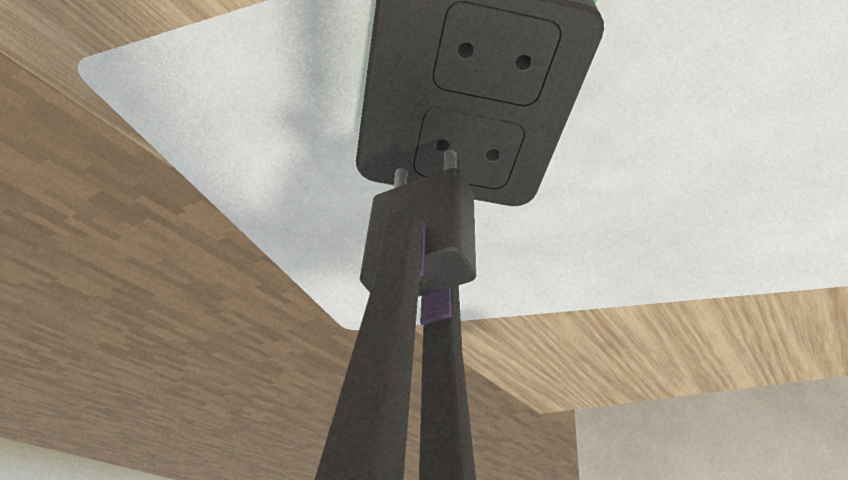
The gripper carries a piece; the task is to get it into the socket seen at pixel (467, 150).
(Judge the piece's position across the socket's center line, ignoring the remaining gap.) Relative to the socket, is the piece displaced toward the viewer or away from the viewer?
Toward the viewer

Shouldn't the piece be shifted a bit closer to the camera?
No

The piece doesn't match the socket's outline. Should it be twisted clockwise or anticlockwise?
clockwise

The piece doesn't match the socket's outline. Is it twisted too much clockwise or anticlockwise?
anticlockwise

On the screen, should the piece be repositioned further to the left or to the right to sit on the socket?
It should be repositioned further to the right.

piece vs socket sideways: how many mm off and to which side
15.0 mm, left

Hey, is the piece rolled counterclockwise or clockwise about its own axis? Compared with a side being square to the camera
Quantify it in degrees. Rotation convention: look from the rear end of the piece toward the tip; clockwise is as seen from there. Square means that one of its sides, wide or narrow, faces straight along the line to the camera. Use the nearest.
Counterclockwise, 29°

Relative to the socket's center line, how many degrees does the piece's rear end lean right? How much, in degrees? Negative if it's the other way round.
0

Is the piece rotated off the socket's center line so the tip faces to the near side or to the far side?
Near side

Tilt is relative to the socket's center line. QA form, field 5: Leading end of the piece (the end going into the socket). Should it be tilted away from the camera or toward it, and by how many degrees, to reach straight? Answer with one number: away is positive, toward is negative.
3°
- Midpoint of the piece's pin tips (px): (425, 163)
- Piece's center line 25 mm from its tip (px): (422, 210)
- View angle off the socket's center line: 33°
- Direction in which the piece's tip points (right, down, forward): [0.03, -0.71, 0.70]
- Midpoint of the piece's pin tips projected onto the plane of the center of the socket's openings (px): (426, 148)
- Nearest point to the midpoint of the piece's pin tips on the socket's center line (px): (468, 165)
